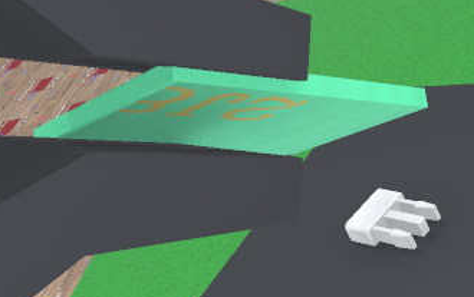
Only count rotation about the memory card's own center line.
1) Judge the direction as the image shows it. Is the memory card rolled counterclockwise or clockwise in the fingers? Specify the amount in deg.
counterclockwise, 18°

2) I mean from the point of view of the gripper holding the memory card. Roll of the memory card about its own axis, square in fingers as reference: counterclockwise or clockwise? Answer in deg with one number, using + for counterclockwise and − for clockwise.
+18
